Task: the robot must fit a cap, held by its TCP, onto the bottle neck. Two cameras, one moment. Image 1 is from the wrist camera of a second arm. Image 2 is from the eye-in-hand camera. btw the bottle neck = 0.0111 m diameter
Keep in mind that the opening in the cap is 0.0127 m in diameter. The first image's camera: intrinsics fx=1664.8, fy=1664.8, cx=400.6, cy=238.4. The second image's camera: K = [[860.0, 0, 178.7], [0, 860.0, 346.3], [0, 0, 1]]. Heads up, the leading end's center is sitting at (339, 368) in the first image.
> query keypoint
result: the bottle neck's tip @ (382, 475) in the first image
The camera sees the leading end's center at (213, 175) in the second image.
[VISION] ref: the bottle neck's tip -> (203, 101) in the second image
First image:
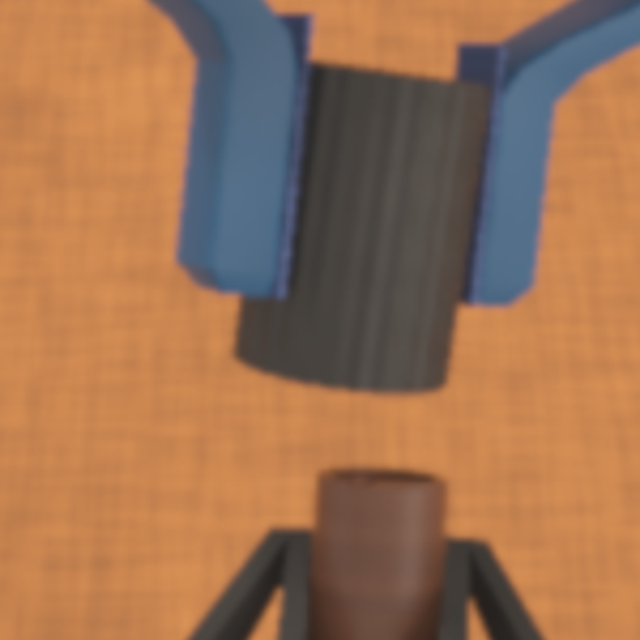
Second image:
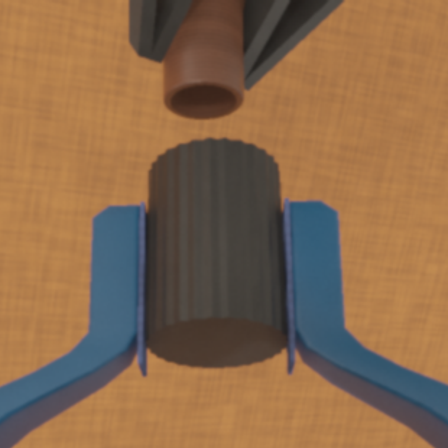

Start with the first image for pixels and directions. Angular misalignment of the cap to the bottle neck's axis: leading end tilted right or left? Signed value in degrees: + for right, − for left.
-5
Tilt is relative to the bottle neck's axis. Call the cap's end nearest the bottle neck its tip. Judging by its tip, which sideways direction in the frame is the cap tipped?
Left
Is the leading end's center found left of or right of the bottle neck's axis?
left
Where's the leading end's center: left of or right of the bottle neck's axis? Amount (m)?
0.004 m left
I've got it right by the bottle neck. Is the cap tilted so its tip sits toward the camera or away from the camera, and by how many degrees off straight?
Tip away from the camera, 8°
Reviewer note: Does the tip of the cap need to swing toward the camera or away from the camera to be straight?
The tip needs to swing 8° toward the camera.
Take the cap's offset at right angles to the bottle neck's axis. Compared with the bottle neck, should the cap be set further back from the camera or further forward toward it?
Further forward
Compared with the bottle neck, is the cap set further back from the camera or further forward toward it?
Further back
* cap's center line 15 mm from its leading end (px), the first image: (364, 194)
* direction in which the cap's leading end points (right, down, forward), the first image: [-0.14, 0.98, 0.11]
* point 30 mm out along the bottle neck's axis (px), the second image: (205, 315)
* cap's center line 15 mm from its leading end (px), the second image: (215, 271)
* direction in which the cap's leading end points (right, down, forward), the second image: [0.00, -0.93, 0.36]
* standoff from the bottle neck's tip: 0.008 m
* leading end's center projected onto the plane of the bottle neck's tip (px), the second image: (213, 120)
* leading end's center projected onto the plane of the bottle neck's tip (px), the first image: (333, 466)
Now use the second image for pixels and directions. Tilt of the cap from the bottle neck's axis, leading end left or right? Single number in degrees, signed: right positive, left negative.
0
